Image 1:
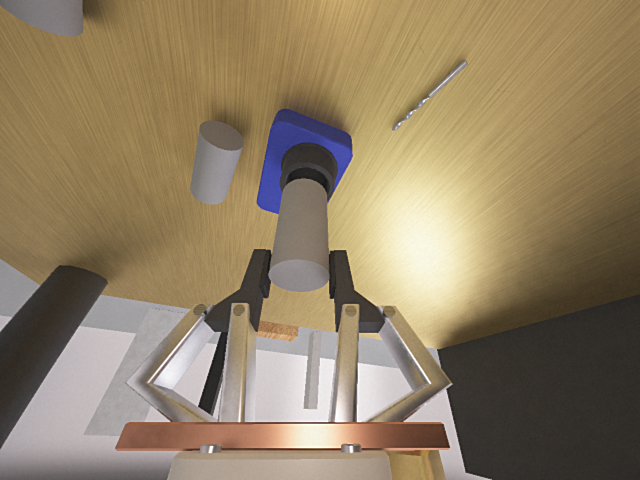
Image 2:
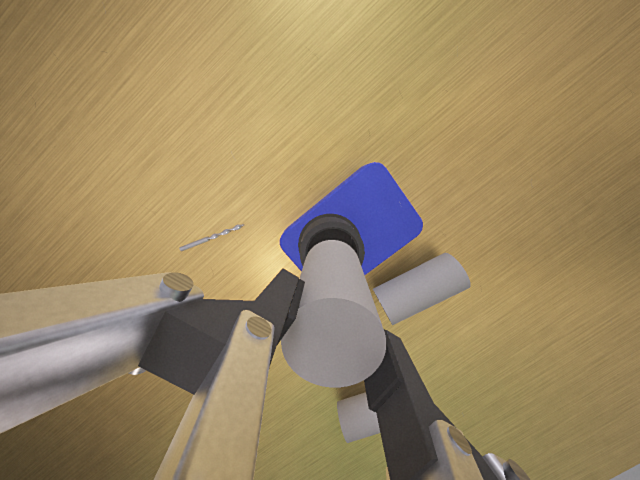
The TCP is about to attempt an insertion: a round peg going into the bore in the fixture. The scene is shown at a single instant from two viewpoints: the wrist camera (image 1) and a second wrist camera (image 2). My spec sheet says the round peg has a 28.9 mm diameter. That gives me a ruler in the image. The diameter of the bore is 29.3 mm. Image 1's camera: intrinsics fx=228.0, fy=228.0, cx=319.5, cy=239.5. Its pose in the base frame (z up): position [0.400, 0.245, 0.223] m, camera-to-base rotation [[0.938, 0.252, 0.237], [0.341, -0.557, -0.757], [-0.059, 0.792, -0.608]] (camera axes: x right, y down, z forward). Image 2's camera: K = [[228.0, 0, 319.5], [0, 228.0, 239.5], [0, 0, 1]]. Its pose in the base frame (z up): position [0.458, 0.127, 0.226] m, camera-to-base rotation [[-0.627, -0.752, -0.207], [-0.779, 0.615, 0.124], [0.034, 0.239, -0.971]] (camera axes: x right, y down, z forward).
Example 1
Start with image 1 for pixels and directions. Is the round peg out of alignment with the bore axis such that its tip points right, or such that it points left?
Left
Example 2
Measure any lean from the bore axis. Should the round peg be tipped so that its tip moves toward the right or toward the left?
Its tip should move toward the right.
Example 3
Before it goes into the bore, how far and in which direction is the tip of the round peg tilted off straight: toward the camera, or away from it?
4° away from the camera
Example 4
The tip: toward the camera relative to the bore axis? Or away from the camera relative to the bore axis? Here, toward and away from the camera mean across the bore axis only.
Toward
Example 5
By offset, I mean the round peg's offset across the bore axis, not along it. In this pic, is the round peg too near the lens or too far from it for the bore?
Too near
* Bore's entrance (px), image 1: x=307, y=186
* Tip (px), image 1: x=304, y=197
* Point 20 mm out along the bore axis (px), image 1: x=304, y=206
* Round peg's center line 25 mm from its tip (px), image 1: x=302, y=225
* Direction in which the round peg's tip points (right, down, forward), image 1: [0.00, -0.76, 0.65]
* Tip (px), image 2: x=331, y=266
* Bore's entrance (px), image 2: x=332, y=253
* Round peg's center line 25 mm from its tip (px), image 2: x=332, y=288
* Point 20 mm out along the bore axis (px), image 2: x=335, y=265
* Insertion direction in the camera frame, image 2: [-0.03, -0.24, 0.97]
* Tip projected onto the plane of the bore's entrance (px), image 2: x=329, y=257
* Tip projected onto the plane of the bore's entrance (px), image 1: x=306, y=183
